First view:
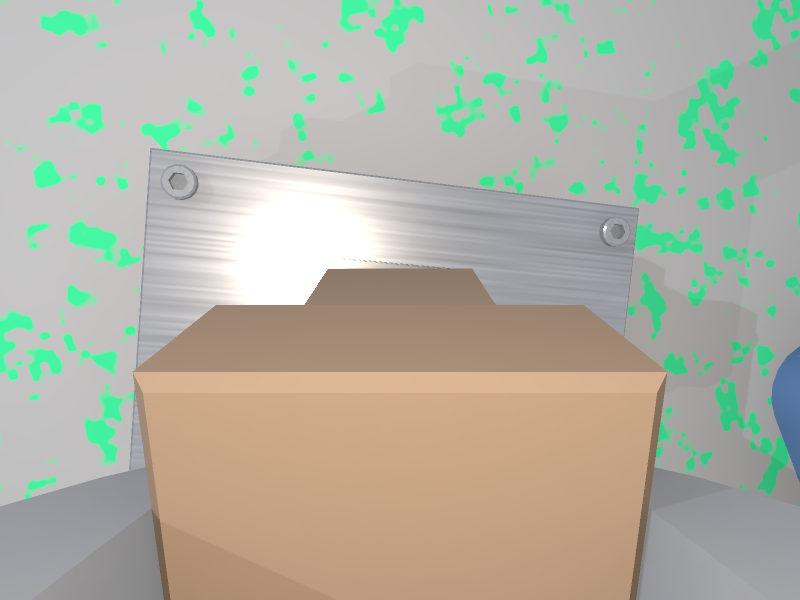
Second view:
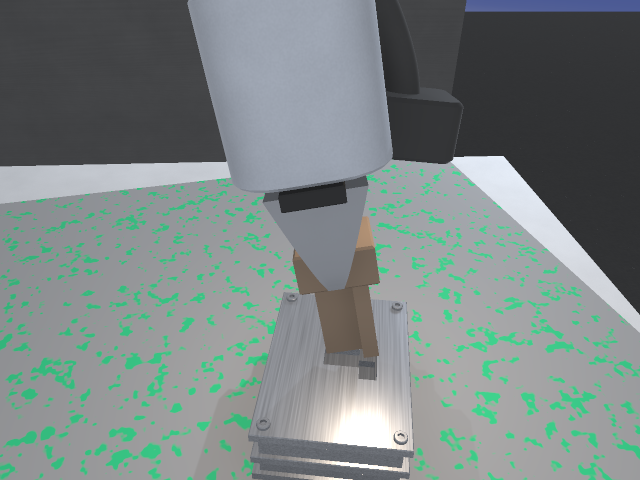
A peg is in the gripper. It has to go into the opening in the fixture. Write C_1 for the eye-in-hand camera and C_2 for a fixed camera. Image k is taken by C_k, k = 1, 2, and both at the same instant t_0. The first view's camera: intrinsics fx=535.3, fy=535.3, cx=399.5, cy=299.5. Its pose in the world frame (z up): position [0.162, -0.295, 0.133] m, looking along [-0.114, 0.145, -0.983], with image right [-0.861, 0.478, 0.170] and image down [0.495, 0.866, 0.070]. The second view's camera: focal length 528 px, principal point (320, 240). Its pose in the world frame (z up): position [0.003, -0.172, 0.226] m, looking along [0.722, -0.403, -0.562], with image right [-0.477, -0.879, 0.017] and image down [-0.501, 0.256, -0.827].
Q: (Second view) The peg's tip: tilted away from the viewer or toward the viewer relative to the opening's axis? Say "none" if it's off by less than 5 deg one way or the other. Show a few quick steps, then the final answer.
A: Tip at (351, 343)
20 mm back along its center line: (345, 308)
If it were straight, that would be at (353, 312)
The difference has a component of 4.3 px away from the viewer
At about 1.45 px/mm, that's 4.3 / 1.45 = 3.0 mm
Its tail end leans asin(3.0 / 20) = 9° that way, so its tip points toward the viewer
Answer: toward
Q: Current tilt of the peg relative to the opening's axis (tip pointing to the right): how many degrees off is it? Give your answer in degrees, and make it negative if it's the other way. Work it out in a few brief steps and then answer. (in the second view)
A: Tip at (351, 343)
20 mm back along its center line: (345, 308)
If it were straight, that would be at (353, 312)
The difference has a component of 8.7 px to the left
At about 2.16 px/mm, that's 8.7 / 2.16 = 4.0 mm
Its tail end leans asin(4.0 / 20) = 12° that way, so its tip points to the right
Answer: 12
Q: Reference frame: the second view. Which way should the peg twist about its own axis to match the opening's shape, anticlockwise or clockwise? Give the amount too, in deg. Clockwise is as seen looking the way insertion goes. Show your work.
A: Across its tip, its midline runs from (326, 347) to (376, 340)
Matched to the opening, that would run from (326, 345) to (376, 341)
So it's rolled about 6° anticlockwise
Answer: clockwise, 6 deg
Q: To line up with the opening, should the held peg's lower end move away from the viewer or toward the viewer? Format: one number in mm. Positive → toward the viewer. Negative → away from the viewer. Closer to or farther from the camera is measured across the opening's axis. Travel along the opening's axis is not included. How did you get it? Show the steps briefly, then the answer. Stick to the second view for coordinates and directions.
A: Tip at (351, 343), opening at (350, 357)
Gap along the axis ≈ 9.2 mm
Pushed straight in, it lands at (350, 357)
Its miss has a component of 0.4 px away from the viewer
Scale that way ≈ 1.51 px/mm
Offset = 0.4 / 1.51 = 0.3 mm
Answer: 0.3
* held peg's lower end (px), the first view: (399, 337)
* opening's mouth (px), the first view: (393, 330)
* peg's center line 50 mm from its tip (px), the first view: (399, 528)
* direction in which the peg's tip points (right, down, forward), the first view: [0.00, -0.26, 0.97]
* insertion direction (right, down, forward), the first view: [-0.17, -0.07, 0.98]
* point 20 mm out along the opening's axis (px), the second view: (352, 327)
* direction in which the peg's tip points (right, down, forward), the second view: [0.17, 0.90, 0.41]
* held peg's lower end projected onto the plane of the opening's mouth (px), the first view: (391, 330)
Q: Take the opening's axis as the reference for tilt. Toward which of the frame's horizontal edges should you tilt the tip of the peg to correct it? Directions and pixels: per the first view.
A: Toward the bottom edge
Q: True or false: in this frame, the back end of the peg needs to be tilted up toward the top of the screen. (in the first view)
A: True
